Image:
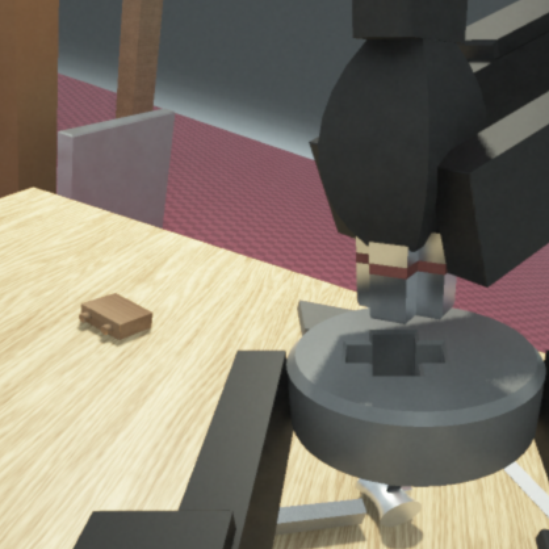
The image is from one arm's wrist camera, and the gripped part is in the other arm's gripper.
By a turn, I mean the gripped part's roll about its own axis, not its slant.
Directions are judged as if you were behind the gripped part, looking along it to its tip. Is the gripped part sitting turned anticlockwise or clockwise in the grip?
Anticlockwise
